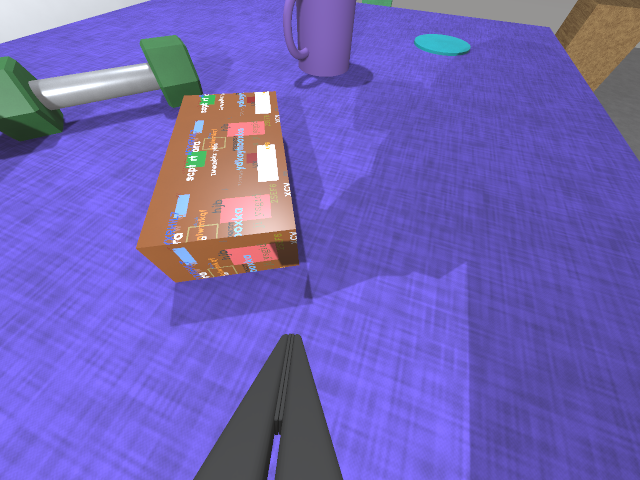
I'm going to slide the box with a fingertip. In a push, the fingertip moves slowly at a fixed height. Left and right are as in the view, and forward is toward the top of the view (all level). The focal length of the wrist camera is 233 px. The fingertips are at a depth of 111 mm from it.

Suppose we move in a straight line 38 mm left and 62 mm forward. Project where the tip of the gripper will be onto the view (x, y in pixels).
[237, 233]

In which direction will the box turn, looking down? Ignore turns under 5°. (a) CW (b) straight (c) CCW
b
